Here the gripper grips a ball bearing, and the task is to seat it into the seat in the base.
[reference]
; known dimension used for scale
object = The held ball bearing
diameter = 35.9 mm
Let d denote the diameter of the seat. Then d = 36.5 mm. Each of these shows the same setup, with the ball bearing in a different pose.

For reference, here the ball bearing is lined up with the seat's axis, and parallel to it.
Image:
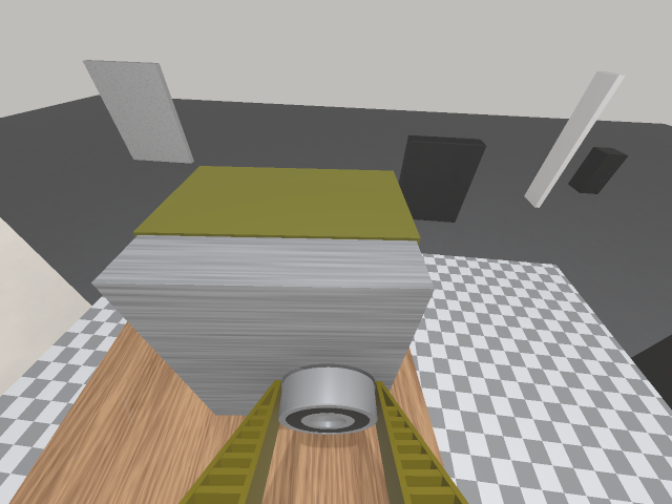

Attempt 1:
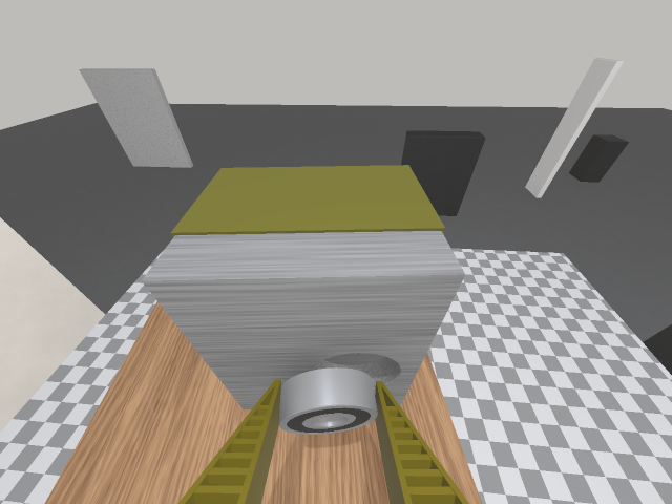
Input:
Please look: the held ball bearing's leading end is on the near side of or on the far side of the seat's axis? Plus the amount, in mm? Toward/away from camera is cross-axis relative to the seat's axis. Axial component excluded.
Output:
1.0 mm to the near side
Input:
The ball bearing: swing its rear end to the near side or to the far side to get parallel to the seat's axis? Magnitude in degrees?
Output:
1° to the near side
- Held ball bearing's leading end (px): [327, 387]

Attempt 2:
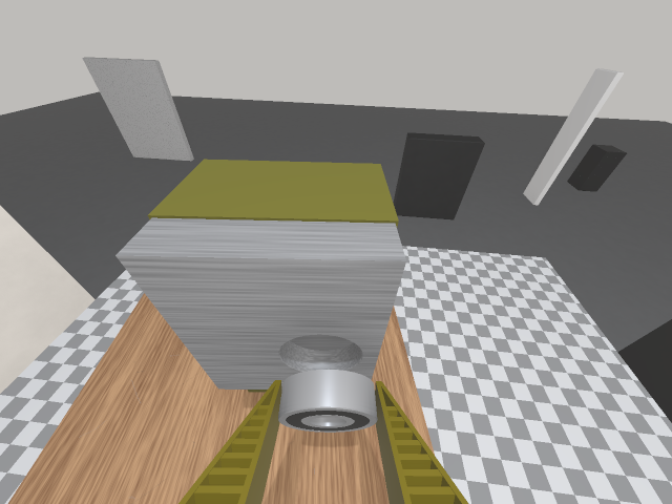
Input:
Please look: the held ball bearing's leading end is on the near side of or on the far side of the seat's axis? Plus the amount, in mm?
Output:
2.9 mm to the near side
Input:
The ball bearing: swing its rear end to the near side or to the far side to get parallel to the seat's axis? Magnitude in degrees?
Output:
2° to the near side
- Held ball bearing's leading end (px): [328, 386]

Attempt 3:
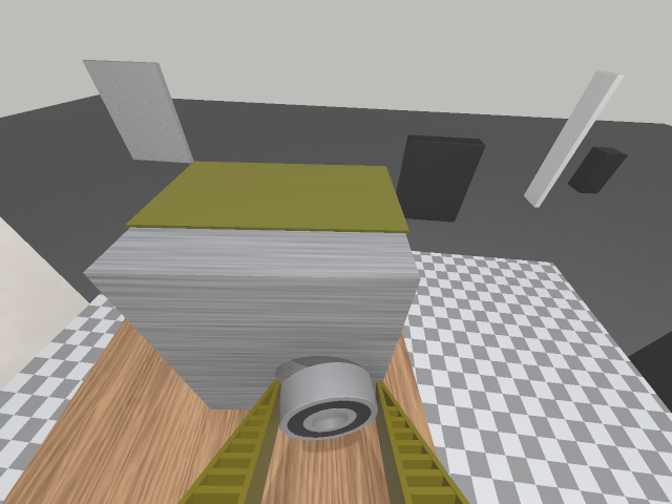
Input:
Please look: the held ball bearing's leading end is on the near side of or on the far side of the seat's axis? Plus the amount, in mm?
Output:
1.3 mm to the far side
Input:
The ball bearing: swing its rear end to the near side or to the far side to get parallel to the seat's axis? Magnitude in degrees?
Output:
6° to the far side
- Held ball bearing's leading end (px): [326, 387]

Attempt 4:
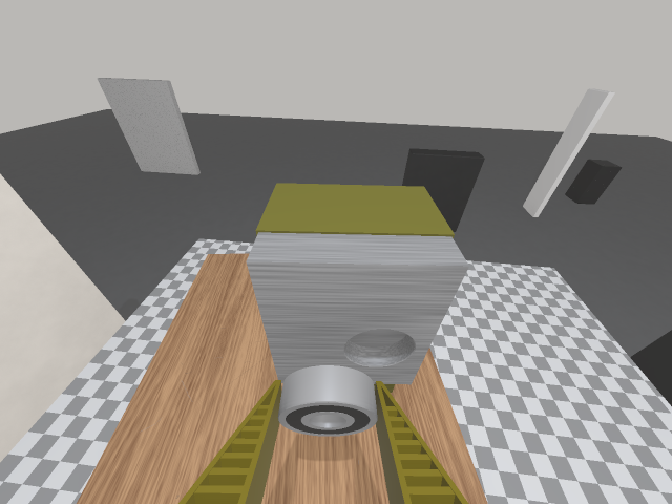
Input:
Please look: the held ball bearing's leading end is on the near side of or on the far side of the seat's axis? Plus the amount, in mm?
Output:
19.2 mm to the near side
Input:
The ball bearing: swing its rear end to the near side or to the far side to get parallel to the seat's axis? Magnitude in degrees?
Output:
0°
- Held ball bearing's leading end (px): [328, 387]

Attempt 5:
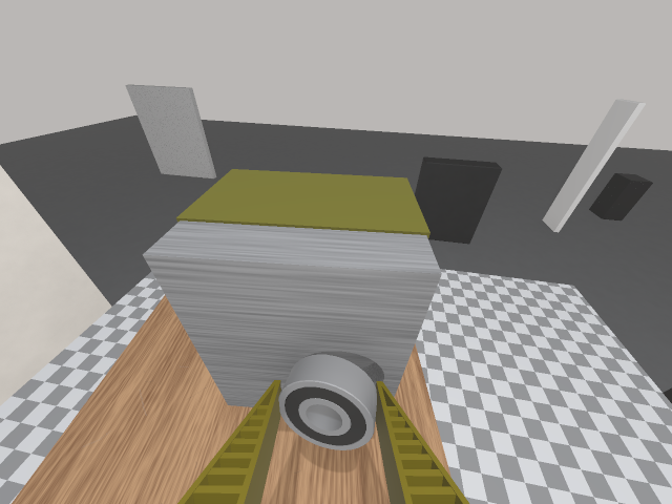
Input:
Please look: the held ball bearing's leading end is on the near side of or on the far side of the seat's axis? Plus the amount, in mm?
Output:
0.1 mm to the far side
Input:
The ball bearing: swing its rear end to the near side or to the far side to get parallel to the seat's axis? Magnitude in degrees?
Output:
13° to the far side
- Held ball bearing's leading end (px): [332, 389]
